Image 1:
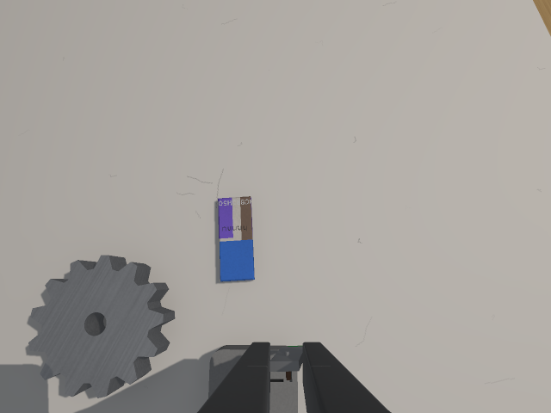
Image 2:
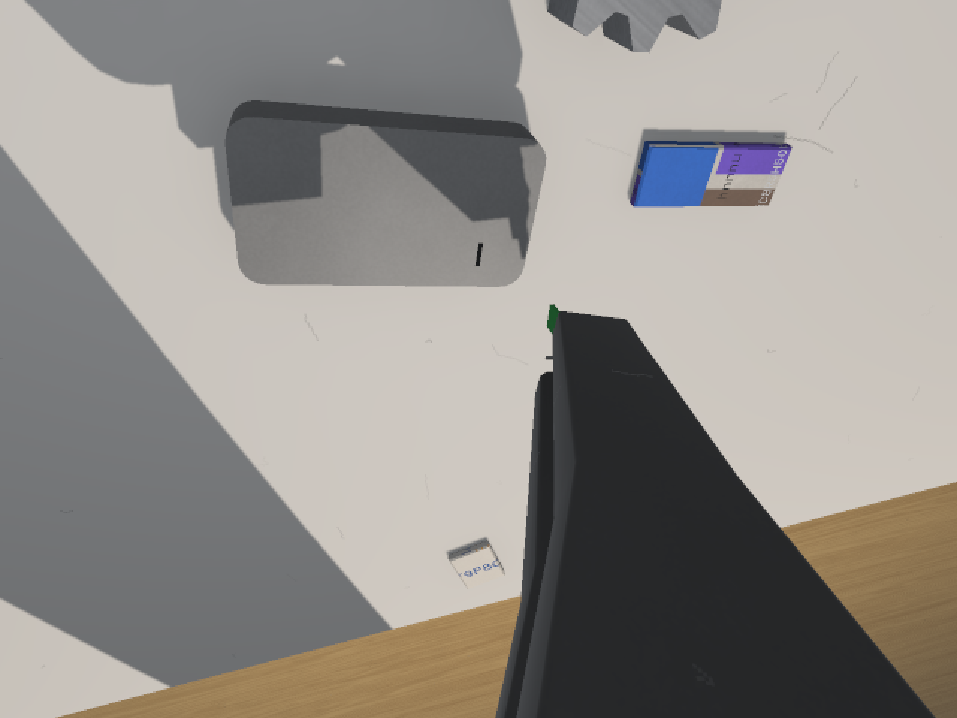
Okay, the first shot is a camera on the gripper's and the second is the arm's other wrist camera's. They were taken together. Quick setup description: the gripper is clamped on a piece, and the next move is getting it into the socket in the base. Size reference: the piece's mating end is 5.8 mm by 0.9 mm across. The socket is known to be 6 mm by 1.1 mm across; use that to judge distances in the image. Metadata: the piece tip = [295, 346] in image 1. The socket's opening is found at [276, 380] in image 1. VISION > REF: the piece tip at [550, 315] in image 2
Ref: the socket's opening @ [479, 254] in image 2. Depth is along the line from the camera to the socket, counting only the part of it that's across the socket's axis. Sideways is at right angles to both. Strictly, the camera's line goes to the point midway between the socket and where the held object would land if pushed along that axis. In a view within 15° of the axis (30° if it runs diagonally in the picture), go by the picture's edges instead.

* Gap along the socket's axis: 1.3 cm
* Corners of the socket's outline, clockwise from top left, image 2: [478, 242], [483, 243], [479, 266], [475, 266]
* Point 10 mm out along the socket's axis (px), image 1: [275, 387]
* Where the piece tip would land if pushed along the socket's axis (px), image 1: [295, 341]
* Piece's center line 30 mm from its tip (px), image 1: [284, 365]
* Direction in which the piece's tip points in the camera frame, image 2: [-0.23, -0.51, 0.83]
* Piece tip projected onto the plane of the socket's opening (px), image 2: [533, 284]

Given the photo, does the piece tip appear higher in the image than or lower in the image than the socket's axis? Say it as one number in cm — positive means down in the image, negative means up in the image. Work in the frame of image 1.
-1.5
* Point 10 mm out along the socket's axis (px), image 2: [489, 277]
